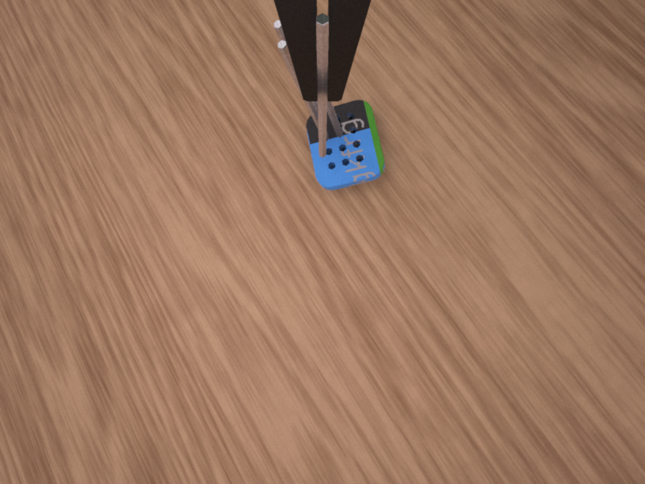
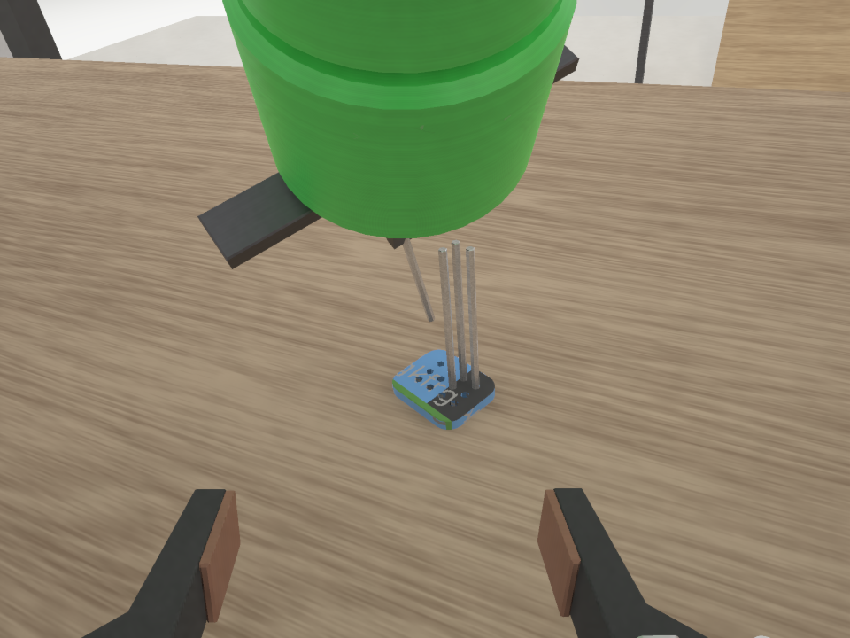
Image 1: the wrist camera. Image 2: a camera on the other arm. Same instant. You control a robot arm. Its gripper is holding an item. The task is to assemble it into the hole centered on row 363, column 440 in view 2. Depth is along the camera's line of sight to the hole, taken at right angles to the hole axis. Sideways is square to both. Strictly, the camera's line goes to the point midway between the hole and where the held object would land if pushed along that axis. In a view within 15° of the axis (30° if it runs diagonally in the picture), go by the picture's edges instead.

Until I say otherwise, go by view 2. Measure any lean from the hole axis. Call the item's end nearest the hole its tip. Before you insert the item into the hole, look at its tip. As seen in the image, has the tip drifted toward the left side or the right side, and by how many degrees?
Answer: The right side, 8.9 degrees

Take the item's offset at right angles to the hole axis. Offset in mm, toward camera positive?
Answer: -2.8 mm

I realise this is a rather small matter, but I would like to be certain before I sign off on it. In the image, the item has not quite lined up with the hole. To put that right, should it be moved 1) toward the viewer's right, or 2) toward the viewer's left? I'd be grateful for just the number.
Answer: 1

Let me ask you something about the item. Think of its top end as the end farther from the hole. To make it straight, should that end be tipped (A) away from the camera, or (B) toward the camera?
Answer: A

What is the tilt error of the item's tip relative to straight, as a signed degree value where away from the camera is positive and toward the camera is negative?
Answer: +7.9°
